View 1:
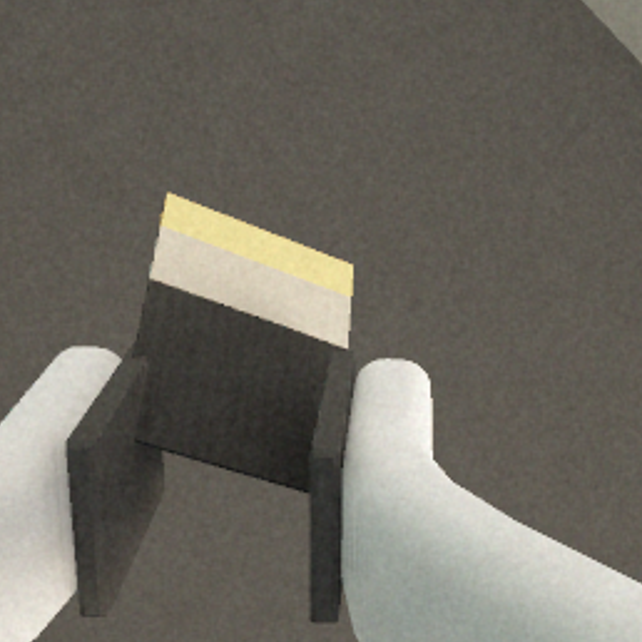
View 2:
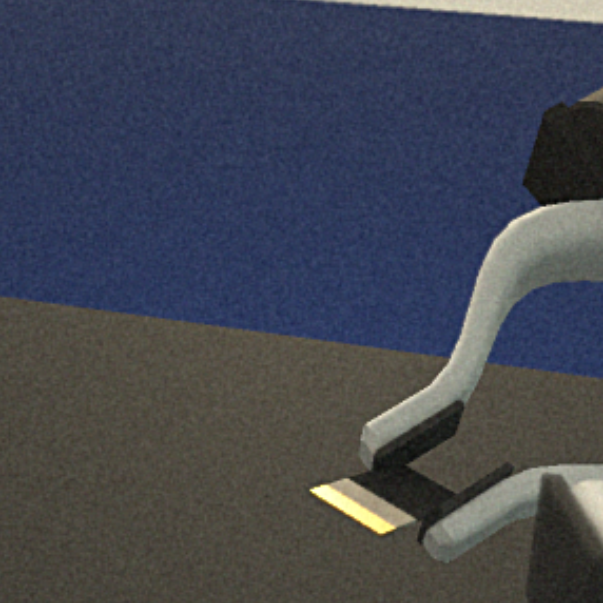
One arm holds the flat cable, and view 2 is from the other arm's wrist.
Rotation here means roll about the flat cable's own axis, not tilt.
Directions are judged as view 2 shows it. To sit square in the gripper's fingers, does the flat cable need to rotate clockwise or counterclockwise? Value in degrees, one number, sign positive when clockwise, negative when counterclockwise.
+27.1
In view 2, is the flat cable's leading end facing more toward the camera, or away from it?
toward
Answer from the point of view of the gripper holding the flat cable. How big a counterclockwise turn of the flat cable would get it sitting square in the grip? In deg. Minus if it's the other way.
+27.1
